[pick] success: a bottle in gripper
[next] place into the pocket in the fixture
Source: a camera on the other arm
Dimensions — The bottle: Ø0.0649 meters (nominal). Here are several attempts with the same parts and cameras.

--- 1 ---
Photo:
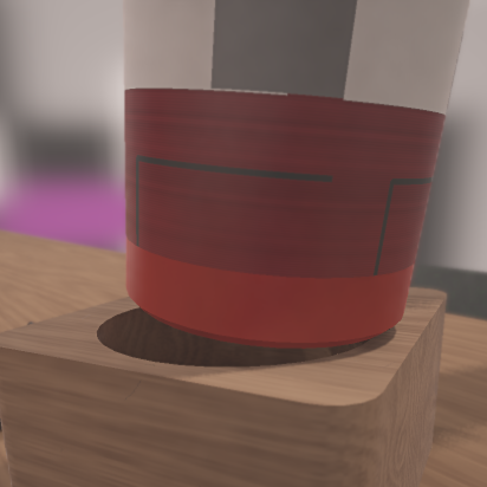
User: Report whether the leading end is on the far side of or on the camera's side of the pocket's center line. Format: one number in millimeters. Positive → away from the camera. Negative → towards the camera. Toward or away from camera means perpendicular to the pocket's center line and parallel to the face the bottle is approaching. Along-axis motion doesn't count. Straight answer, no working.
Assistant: -1.0
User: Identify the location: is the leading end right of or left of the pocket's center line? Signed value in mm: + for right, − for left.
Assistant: 6.8
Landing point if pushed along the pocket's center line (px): [263, 322]

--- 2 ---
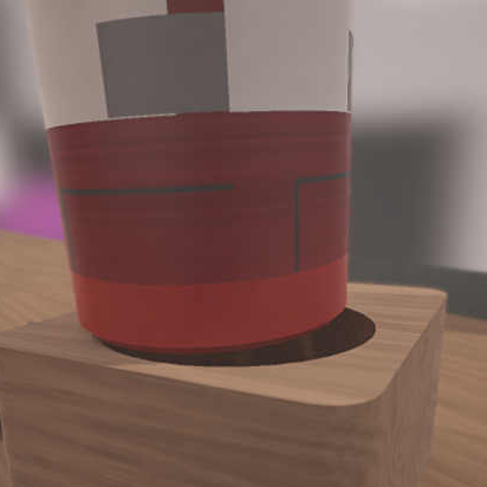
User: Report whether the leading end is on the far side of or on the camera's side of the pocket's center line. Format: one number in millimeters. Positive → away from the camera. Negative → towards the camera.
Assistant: 2.2
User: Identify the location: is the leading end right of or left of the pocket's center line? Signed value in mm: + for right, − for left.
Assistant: -5.5
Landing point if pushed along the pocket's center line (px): [214, 320]

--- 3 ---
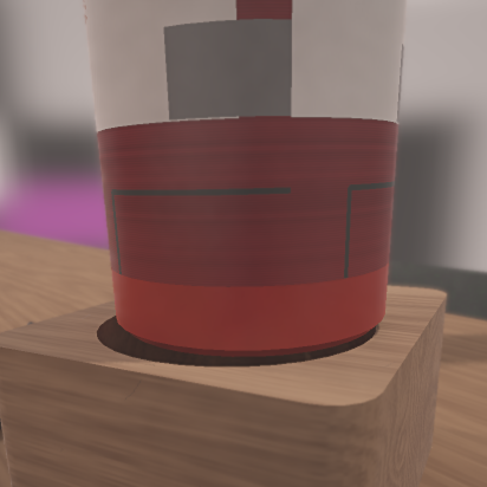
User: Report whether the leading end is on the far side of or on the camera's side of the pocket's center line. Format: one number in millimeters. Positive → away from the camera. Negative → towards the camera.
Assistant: 1.9
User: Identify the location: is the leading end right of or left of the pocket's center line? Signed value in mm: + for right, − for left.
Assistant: 3.4
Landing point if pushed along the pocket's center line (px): [250, 320]

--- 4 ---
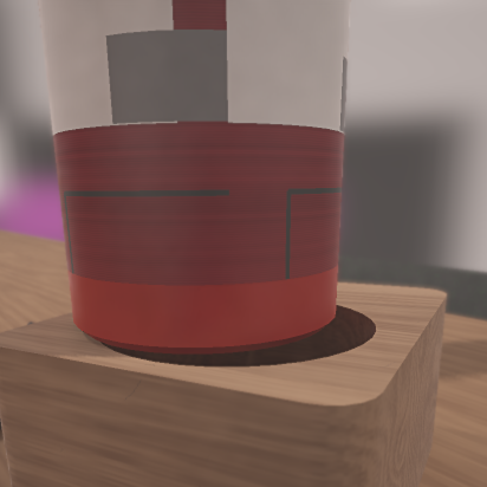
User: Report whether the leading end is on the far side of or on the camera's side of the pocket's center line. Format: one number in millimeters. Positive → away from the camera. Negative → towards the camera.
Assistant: 4.8
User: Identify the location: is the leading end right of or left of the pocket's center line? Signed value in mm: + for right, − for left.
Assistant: -7.4
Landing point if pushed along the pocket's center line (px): [206, 318]

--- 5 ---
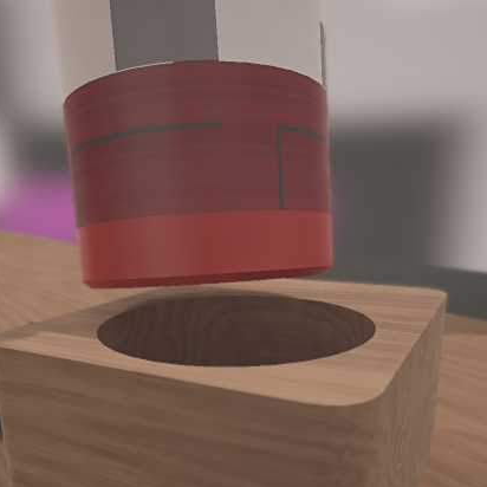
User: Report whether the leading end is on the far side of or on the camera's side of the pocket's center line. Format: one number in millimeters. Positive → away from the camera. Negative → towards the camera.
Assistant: 12.3
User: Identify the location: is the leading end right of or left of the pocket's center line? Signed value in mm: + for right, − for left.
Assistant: -6.7
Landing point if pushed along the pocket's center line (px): [210, 311]

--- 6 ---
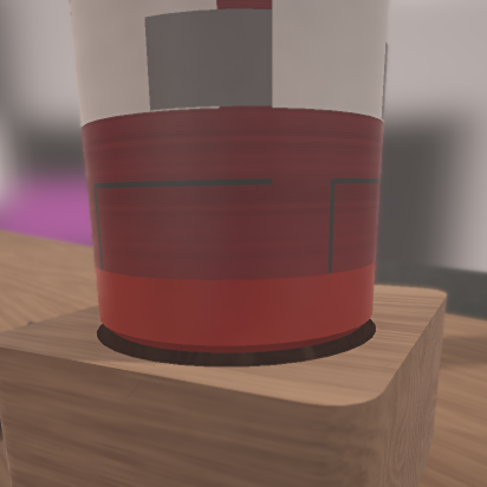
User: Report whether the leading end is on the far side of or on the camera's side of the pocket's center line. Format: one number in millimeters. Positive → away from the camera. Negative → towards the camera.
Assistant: 0.0
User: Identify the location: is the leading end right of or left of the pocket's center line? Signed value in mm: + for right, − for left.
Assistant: 0.0
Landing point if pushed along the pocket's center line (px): [236, 322]

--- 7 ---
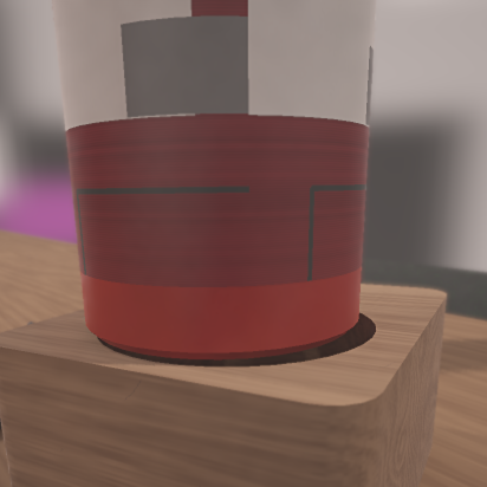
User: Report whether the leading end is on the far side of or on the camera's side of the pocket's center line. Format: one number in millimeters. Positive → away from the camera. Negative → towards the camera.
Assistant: -0.4
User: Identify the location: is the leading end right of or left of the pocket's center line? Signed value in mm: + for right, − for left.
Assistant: -3.2
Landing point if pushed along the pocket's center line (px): [223, 322]

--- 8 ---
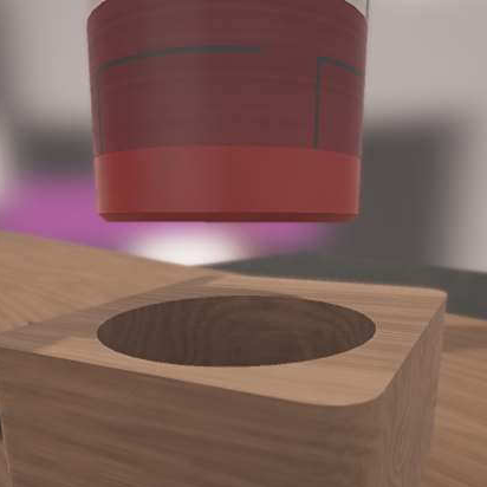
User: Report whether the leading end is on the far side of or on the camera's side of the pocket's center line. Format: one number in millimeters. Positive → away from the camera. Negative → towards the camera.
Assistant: 11.9
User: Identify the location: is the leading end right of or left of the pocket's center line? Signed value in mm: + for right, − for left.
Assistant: -1.5
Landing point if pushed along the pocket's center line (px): [230, 311]
